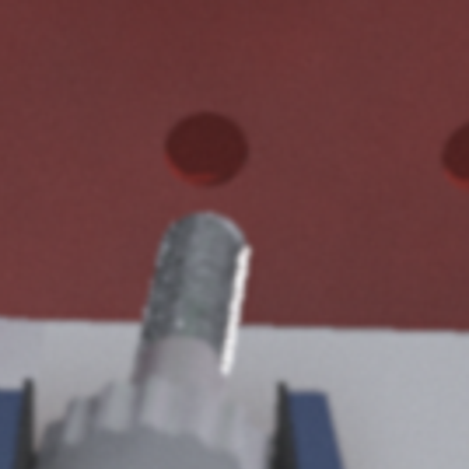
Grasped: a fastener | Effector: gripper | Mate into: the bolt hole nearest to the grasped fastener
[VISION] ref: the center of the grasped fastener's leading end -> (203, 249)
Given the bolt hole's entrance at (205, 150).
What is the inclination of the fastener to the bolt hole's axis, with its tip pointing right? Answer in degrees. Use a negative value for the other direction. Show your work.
Tip at (203, 249)
30 mm back along its center line: (166, 443)
If it were straight, that would be at (195, 454)
The difference has a component of 29.3 px left
At about 12.87 px/mm, that's 29.3 / 12.87 = 2.3 mm
Its tail end leans asin(2.3 / 30) = 4° that way, so its tip points right
So: 4
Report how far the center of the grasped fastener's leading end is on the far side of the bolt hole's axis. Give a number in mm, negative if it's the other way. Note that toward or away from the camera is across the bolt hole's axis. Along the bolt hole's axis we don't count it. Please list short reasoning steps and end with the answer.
Tip at (203, 249), bolt hole at (205, 150)
Gap along the axis ≈ 22.7 mm
Pushed straight in, it lands at (208, 129)
Its miss has a component of 21.0 px to the near side
Scale that way ≈ 8.85 px/mm
Offset = 21.0 / 8.85 = 2.4 mm
So: -2.4
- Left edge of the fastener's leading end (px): (161, 246)
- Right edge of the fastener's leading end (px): (245, 252)
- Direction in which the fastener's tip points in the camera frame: [0.17, -0.61, 0.78]
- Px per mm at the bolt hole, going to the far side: 8.8
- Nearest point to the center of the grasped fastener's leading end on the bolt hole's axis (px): (200, 271)
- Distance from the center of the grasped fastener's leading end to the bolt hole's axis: 2.4 mm
